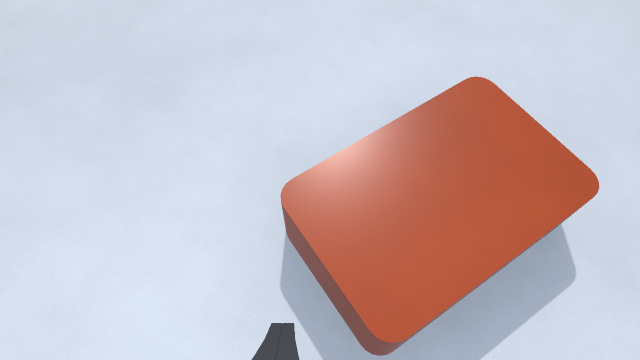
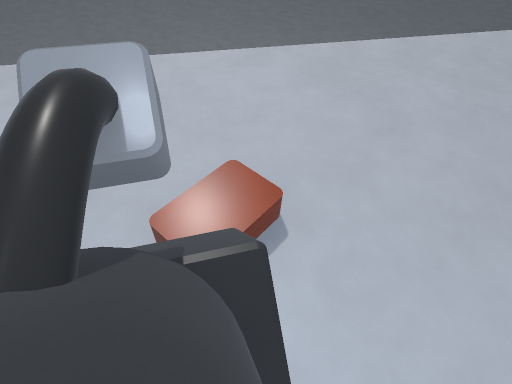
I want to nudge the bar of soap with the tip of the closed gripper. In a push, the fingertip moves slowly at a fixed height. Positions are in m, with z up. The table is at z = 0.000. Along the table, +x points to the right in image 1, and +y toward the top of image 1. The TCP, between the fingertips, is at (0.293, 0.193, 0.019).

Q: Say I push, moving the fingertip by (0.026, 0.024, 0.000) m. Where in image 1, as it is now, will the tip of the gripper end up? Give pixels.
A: (369, 257)

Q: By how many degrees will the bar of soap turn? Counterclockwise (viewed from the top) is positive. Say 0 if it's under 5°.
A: 0
